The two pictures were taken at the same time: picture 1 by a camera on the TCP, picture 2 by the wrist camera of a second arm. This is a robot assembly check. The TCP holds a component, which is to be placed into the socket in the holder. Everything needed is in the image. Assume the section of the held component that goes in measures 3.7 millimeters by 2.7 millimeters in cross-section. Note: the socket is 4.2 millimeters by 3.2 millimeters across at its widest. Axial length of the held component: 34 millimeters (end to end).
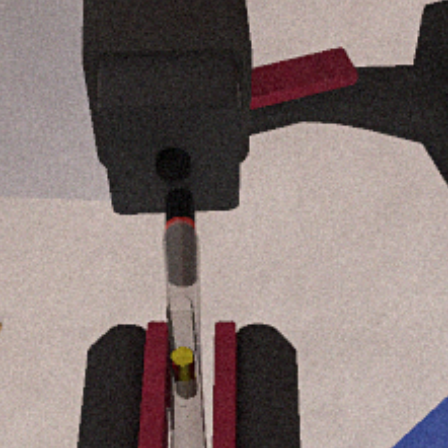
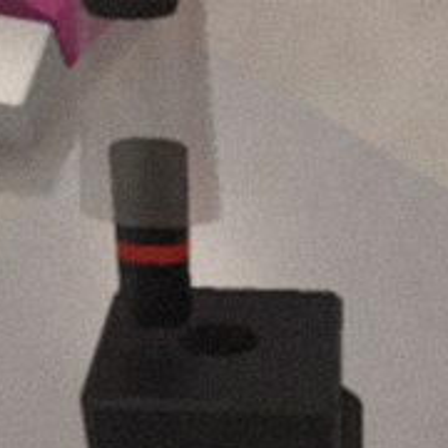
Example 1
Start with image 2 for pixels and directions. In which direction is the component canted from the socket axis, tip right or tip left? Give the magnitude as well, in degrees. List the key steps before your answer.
Tip at x=156, y=315
10 mm back along its center line: x=146, y=116
If it were straight, that would be at x=138, y=116
The difference has a component of 8.1 px right
At about 22.27 px/mm, that's 8.1 / 22.27 = 0.4 mm
Its tail end leans asin(0.4 / 10) = 2° that way, so its tip points left
=> 2° left
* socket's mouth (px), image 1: x=173, y=165
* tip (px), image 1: x=179, y=202
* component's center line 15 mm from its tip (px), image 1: x=184, y=333
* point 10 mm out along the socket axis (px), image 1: x=177, y=251
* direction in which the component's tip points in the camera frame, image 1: [-0.07, -0.83, 0.55]
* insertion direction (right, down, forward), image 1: [-0.07, -0.85, 0.52]
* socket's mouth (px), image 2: x=219, y=339
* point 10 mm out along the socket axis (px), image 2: x=210, y=149
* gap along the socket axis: 1.5 mm
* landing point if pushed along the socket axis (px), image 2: x=158, y=341
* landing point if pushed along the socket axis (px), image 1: x=179, y=190
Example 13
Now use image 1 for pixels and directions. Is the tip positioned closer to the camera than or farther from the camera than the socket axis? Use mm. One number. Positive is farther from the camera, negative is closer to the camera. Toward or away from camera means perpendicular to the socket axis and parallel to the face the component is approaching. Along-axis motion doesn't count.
3.1
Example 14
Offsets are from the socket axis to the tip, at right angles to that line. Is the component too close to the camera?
No.
